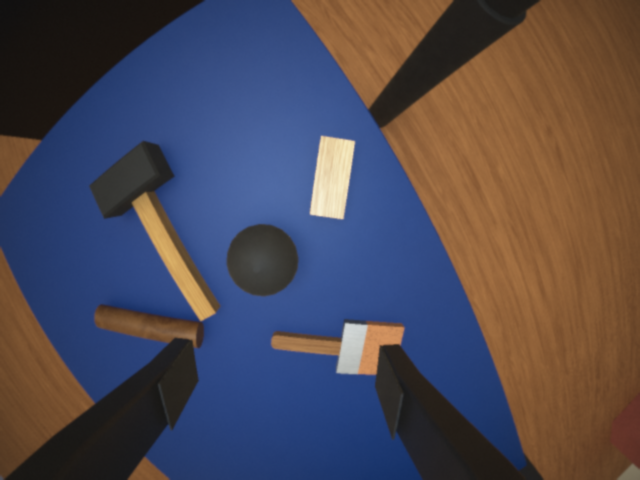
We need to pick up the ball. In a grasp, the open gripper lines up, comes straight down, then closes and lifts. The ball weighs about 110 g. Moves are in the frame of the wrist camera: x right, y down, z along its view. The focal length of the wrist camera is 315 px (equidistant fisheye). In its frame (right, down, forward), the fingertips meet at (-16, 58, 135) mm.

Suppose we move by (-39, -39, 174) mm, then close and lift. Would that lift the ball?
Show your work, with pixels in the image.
Open fingertips: (222, 258) and (306, 260)
Their height above the table: 34 mm
Way in: clear.
The fingers overlap it by 38 mm from their tips.
Width at the pads: 71 mm
Once gripped, the pads press on it head-on.
Weight: about 110 g
Center of mass: (262, 260), 1 mm horizontally from the middle of where it's gripped
The pads can hold that.
Answer: Yes.
